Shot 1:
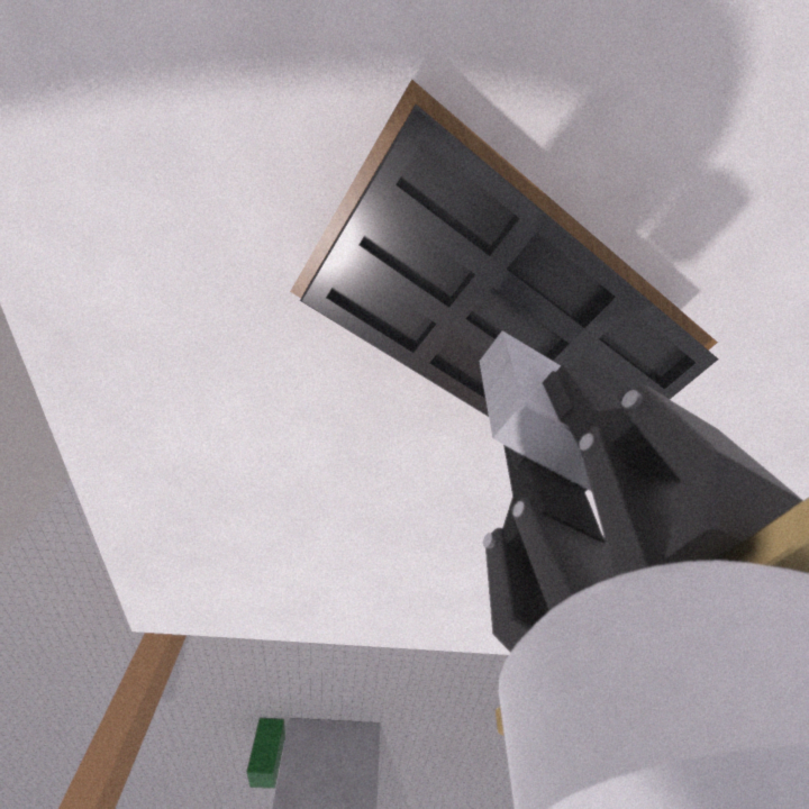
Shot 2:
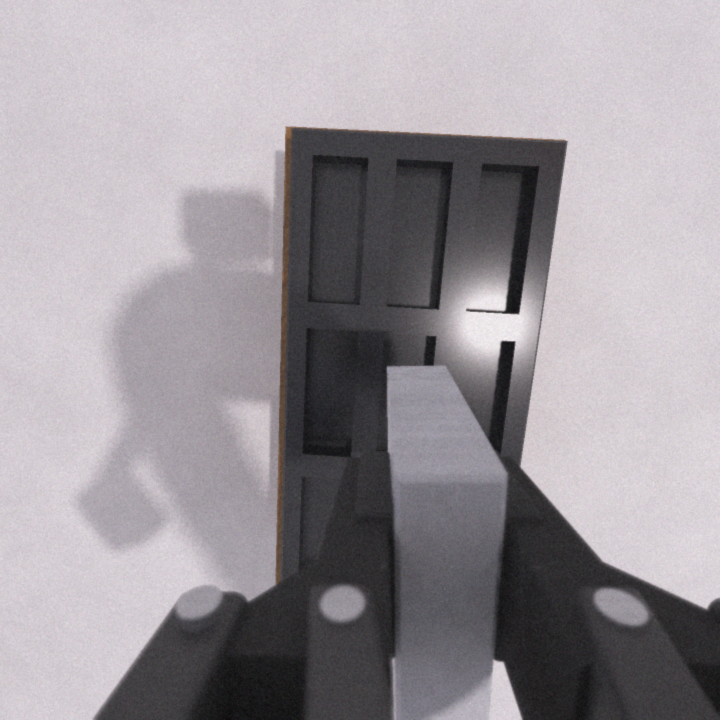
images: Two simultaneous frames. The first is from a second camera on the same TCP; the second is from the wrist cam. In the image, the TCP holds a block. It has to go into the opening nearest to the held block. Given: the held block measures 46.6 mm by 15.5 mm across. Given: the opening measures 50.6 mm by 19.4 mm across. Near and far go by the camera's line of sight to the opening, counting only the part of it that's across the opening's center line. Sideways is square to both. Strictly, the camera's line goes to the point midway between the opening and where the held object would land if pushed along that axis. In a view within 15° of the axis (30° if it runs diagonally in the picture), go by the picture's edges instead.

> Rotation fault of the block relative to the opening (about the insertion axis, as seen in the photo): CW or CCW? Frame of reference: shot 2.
CCW
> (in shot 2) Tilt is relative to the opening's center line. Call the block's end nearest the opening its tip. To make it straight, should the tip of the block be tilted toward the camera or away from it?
The tip should be tilted 4° away from the camera.
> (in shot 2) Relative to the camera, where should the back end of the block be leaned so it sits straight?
Toward the camera
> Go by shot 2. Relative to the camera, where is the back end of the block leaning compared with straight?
Away from the camera
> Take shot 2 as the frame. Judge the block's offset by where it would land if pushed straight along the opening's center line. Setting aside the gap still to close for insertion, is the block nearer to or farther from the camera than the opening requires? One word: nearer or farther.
farther
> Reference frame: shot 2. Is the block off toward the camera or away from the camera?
away from the camera
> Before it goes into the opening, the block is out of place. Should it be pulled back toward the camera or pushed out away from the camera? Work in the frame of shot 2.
Pulled back
